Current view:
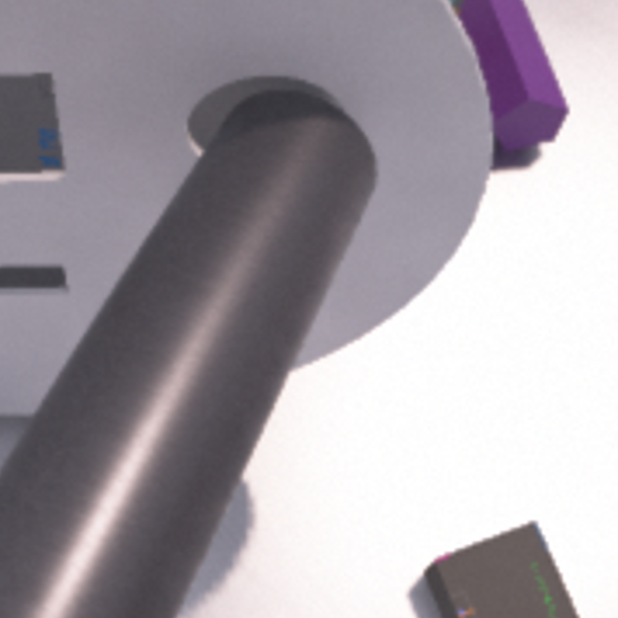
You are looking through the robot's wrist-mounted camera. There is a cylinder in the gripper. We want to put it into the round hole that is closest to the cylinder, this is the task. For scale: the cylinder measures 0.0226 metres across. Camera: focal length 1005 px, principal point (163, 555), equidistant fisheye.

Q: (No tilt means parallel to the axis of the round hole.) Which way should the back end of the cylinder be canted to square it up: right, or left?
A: It should be canted right.

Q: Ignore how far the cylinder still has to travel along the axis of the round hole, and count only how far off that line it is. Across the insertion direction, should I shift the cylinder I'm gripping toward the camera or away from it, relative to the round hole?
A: I should shift it away from the camera.

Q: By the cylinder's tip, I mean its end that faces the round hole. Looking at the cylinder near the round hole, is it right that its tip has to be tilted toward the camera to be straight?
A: Yes

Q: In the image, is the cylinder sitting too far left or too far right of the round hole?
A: Right
